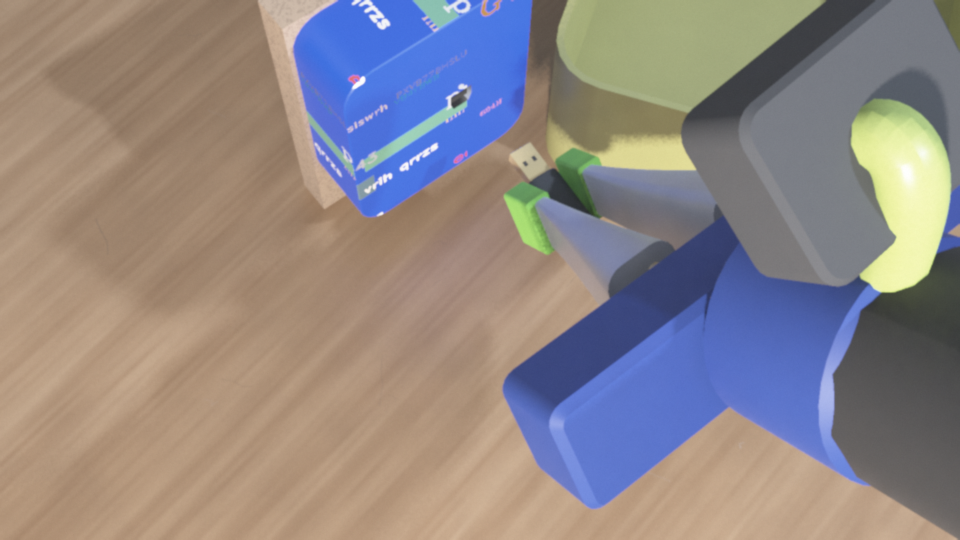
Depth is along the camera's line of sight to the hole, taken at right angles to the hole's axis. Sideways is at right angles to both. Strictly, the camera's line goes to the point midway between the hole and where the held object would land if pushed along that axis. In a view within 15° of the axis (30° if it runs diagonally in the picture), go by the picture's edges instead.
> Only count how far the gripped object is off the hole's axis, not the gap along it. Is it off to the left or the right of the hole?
right

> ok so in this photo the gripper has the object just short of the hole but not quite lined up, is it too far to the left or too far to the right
too far to the right

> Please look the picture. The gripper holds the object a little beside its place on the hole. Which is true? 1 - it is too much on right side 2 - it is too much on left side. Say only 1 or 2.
1

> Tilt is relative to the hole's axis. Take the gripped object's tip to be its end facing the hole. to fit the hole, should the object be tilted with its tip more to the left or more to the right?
left

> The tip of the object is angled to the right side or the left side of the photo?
It is angled to the right side.

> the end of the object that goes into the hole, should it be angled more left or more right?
left

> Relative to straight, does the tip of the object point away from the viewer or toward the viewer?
toward

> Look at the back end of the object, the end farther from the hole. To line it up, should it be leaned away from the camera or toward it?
Toward it

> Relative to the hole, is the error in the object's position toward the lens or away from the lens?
Away from the lens

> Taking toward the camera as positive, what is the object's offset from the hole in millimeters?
-3 mm

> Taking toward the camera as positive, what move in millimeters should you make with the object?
3 mm
